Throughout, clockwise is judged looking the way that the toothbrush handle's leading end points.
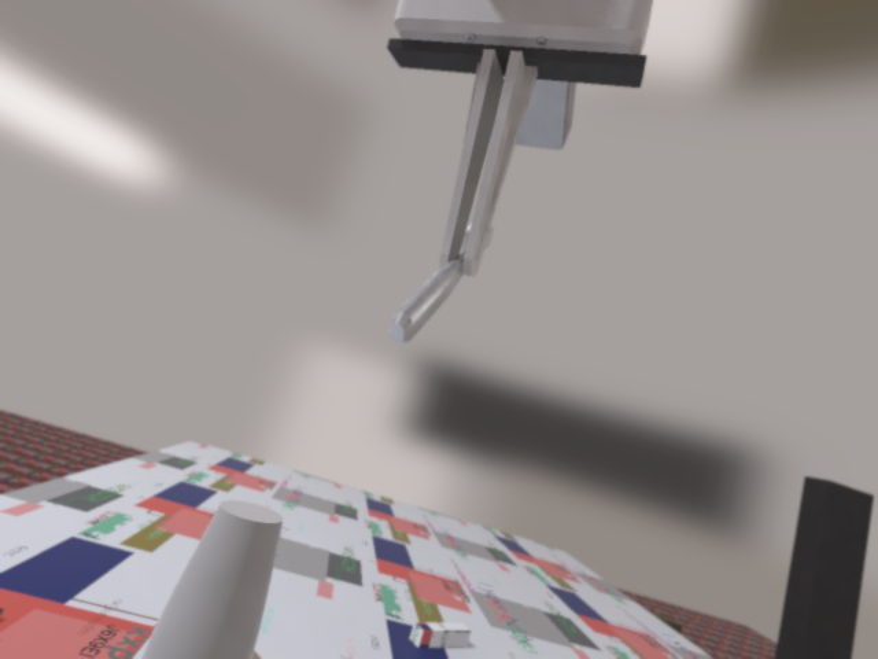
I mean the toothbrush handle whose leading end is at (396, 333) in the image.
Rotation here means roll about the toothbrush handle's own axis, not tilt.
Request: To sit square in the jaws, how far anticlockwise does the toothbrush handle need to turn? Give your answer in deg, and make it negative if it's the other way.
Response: -7
